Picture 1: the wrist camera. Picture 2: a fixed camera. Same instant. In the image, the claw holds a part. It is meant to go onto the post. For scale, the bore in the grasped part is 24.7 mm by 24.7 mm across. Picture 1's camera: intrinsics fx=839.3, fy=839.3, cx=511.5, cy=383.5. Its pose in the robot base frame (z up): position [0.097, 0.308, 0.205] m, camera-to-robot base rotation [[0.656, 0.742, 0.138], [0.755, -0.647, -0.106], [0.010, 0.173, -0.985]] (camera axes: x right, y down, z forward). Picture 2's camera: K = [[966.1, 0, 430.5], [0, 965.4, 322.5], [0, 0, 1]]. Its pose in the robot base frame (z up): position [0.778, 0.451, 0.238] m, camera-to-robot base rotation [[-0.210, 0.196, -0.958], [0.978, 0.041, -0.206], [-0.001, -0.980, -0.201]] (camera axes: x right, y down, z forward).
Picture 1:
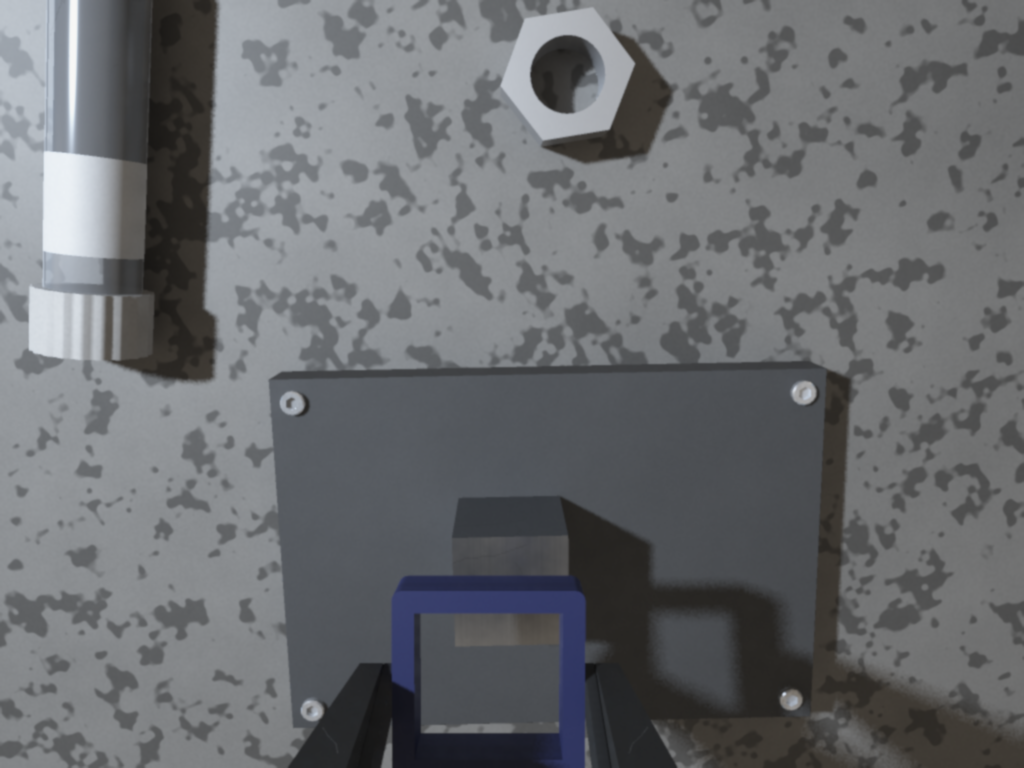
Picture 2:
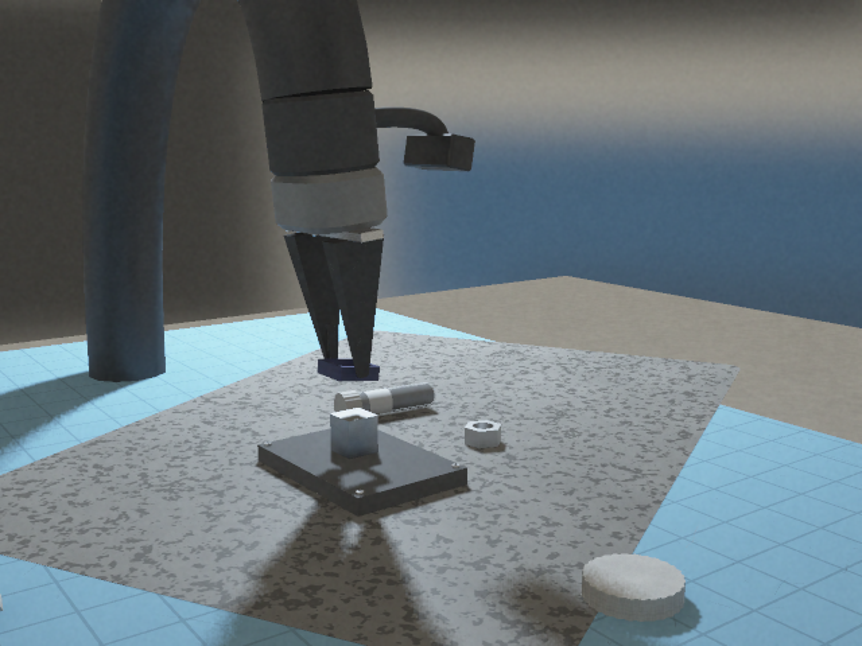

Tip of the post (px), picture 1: (511, 591)
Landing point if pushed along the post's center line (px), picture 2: (348, 413)
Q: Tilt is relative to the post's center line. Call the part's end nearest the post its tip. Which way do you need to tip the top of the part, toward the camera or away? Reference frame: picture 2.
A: toward
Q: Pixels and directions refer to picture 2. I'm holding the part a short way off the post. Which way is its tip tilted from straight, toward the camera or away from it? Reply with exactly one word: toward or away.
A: toward
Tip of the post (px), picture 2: (353, 414)
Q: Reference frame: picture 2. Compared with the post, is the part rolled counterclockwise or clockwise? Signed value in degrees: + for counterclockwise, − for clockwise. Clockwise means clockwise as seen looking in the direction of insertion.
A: -1
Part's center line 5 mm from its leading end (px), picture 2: (348, 369)
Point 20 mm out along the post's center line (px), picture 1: (512, 636)
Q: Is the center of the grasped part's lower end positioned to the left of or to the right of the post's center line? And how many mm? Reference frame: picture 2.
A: 4 mm left
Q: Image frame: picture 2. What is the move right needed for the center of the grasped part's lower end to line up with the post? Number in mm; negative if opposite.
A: 4
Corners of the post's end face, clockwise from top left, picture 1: (451, 538), (568, 535), (569, 644), (455, 646)
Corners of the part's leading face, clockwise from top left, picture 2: (316, 372), (354, 372), (379, 380), (340, 381)
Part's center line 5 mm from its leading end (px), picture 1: (489, 675)
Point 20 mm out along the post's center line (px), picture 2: (353, 386)
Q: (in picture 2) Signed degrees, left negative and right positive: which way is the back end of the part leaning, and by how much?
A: +6°
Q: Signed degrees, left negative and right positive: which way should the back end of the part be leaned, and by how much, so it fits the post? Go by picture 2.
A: -6°
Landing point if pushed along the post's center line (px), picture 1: (492, 600)
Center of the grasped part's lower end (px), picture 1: (490, 664)
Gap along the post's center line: 27 mm
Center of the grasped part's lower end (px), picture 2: (347, 376)
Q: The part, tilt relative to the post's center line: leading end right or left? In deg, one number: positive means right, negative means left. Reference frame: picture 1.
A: 1
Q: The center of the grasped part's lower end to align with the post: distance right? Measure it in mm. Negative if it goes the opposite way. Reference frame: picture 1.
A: 4
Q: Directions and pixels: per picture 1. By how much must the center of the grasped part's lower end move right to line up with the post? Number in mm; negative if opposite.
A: 4
